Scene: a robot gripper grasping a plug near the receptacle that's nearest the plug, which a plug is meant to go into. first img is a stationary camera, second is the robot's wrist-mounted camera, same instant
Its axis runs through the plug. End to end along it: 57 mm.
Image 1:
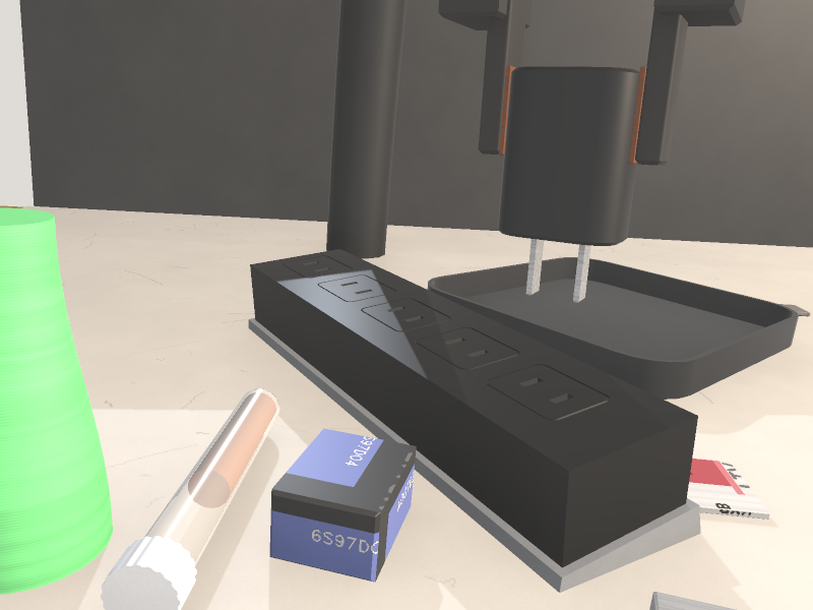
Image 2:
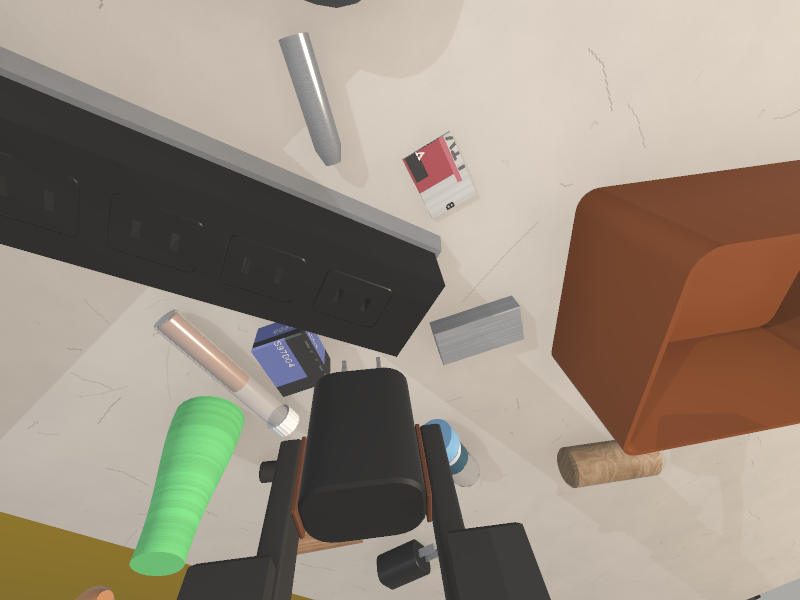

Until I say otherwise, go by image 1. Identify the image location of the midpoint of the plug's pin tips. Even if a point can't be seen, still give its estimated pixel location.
(555, 297)
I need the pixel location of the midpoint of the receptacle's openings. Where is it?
(546, 390)
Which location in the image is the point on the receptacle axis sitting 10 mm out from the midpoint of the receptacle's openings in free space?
(547, 358)
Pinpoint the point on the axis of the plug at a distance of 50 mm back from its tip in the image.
(576, 101)
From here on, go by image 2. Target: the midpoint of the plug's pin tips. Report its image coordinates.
(361, 364)
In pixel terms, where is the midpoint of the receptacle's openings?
(352, 300)
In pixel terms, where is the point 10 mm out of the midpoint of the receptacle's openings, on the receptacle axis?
(351, 315)
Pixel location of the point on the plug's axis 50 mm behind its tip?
(363, 487)
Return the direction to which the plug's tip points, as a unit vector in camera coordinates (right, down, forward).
[-0.10, -0.50, 0.86]
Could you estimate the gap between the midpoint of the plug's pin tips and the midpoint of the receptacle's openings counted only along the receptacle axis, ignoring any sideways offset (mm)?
31.3 mm
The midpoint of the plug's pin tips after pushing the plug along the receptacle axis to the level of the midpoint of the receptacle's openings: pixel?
(361, 312)
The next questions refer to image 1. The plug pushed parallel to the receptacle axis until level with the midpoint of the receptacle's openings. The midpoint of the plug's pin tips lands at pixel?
(549, 402)
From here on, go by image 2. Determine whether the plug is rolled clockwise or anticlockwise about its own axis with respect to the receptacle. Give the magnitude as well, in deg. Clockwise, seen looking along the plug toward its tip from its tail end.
Anticlockwise, 29°
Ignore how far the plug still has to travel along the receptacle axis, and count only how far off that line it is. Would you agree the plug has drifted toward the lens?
No
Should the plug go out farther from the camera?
No
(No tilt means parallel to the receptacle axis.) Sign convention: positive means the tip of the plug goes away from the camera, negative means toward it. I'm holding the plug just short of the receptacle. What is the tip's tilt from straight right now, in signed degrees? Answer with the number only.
7
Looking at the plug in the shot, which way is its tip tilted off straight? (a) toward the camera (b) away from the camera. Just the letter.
b
